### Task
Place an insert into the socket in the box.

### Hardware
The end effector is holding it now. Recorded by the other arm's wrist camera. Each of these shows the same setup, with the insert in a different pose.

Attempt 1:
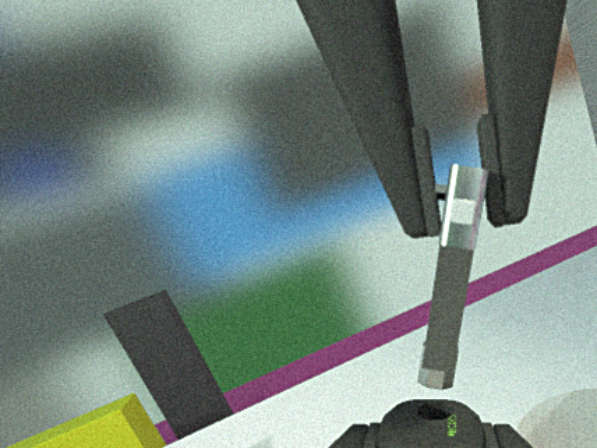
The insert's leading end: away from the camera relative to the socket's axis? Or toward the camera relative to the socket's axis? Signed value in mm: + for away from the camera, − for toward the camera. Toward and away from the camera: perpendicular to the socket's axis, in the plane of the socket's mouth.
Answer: -1.5

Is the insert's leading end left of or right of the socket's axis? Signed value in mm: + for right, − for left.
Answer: 0.0
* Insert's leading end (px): [435, 382]
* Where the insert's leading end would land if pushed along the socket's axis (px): [435, 414]

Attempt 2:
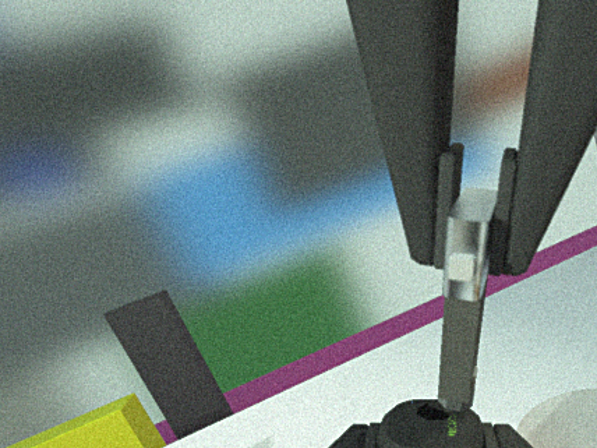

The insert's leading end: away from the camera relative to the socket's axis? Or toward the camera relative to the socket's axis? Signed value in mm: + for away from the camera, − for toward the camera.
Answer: -0.2

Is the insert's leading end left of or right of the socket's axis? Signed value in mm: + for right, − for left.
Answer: +4.5
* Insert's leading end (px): [456, 400]
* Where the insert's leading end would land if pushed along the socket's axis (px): [455, 411]

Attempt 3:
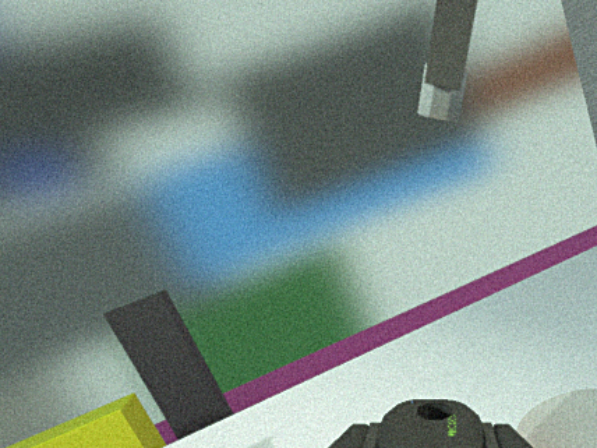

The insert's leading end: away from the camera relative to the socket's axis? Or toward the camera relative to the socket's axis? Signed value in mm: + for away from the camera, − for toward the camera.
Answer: +3.4

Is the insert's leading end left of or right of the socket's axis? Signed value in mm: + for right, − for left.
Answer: +0.5
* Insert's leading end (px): [438, 118]
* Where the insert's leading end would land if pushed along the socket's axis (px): [437, 403]

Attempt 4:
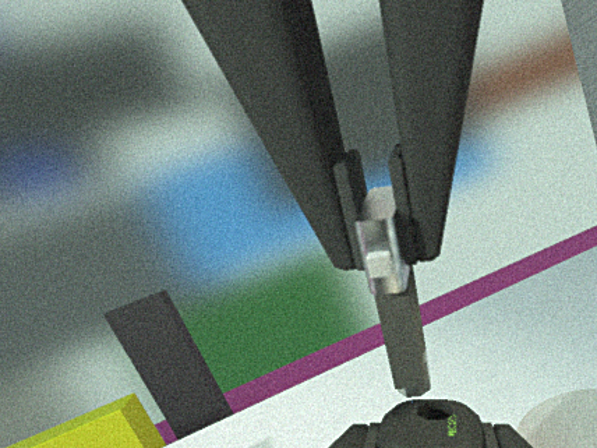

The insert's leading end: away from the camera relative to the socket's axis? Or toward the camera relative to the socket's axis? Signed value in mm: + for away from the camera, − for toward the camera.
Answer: +6.0

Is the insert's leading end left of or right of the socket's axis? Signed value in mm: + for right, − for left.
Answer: -4.4
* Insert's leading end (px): [414, 387]
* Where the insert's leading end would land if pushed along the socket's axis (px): [415, 398]

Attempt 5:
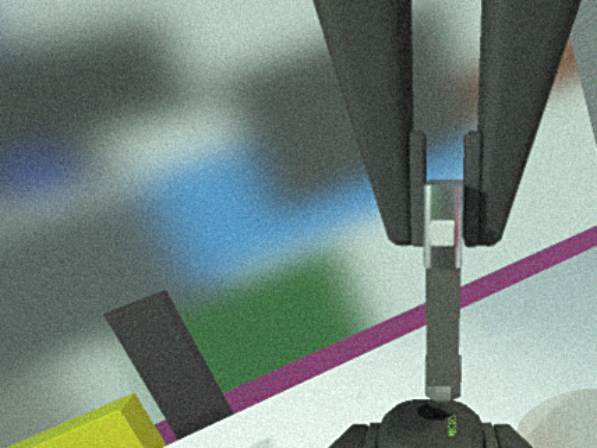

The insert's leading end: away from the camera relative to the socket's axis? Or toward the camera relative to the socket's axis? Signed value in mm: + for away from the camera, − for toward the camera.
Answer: -1.7

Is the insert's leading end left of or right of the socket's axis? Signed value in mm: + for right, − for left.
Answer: +1.7
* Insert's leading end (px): [443, 393]
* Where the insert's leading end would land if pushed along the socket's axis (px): [443, 415]

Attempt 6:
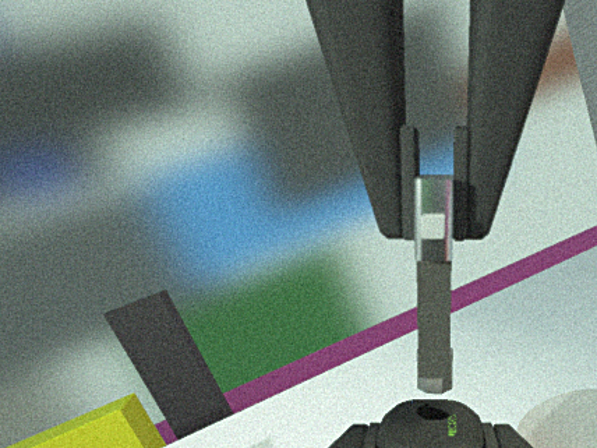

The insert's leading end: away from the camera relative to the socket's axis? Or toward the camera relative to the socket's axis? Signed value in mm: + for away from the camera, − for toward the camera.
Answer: 0.0

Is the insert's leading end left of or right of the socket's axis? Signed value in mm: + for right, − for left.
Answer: 0.0
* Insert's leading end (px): [435, 386]
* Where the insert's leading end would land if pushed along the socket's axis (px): [434, 411]
